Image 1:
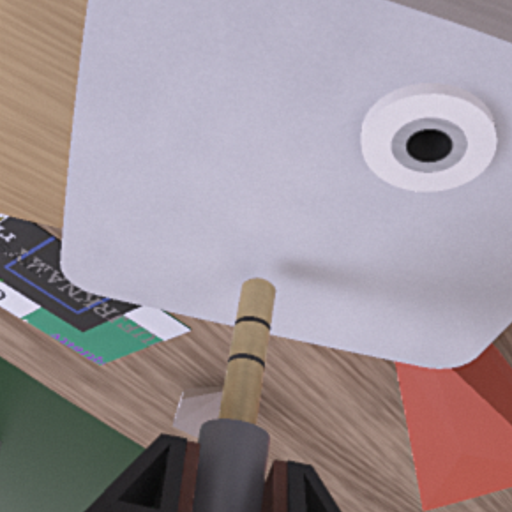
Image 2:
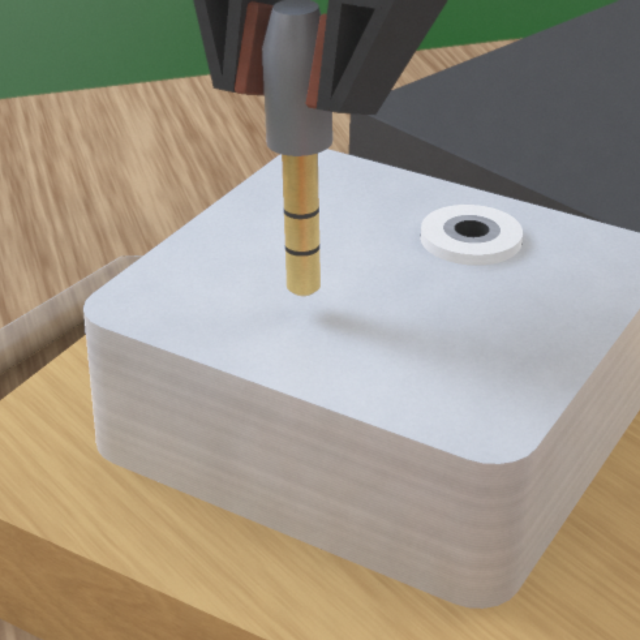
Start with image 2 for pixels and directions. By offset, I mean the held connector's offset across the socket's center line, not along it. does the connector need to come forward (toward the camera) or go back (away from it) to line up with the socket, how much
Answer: back, 30.1 mm
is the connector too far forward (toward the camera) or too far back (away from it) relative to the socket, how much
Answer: too far forward, 30.1 mm
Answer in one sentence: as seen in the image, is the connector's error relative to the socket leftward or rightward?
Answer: Its error is leftward.
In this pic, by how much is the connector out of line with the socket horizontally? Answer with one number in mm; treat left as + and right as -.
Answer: +31.6 mm
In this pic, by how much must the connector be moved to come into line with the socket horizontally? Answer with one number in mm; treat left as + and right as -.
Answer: -31.6 mm
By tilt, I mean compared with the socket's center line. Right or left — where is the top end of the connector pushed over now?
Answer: It is pushed over to the left.
